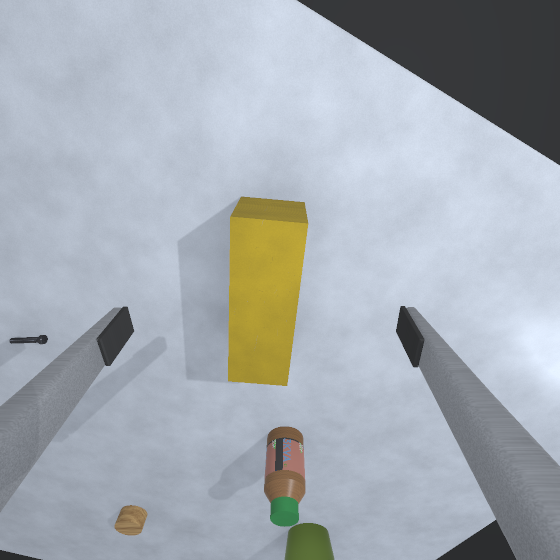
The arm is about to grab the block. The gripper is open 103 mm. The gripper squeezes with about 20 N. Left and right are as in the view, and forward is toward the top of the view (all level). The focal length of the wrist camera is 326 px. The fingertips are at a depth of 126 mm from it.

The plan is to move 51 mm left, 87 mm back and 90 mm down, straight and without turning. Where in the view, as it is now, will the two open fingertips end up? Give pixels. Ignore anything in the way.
(140, 345) and (275, 345)

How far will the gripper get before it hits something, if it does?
All the way
